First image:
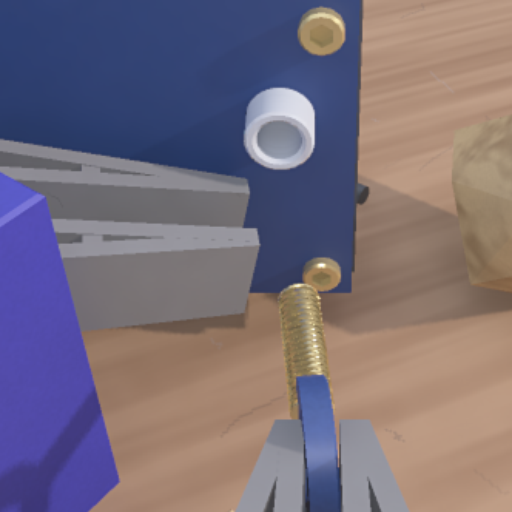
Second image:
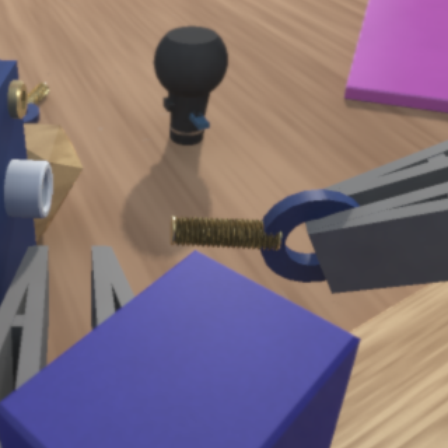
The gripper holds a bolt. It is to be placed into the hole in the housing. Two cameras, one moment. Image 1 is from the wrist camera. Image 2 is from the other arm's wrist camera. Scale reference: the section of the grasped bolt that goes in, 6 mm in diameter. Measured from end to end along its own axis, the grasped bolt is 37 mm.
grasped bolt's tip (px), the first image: [298, 297]
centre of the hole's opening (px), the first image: [279, 142]
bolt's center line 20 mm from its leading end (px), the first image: [312, 411]
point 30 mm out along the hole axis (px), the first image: [271, 278]
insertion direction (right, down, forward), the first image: [0.00, -0.71, 0.71]
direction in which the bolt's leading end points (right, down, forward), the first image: [-0.10, -0.74, 0.67]
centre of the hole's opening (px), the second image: [47, 190]
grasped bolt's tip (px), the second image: [171, 230]
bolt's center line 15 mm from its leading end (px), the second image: [250, 234]
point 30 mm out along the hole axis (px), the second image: [211, 199]
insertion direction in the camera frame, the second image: [-0.98, -0.05, 0.18]
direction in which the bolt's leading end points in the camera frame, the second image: [-1.00, -0.04, 0.06]
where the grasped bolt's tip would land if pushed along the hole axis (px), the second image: [54, 222]
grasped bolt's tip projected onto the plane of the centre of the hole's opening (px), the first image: [301, 194]
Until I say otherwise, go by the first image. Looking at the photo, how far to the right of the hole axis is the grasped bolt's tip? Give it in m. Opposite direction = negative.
+0.0037
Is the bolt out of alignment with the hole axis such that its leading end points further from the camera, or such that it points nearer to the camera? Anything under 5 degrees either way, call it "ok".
ok
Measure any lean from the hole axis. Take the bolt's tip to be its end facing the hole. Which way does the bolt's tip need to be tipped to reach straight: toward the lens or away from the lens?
Away from the lens, by 3°.
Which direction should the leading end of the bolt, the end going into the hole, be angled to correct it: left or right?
right
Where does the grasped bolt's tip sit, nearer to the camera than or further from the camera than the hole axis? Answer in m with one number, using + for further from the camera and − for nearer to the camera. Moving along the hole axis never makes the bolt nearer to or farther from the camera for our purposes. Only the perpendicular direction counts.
+0.0099
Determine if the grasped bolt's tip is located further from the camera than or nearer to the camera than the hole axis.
further
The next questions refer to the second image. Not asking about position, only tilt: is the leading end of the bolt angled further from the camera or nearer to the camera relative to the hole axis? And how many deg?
7 degrees nearer
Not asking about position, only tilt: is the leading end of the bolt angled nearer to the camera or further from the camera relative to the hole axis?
nearer
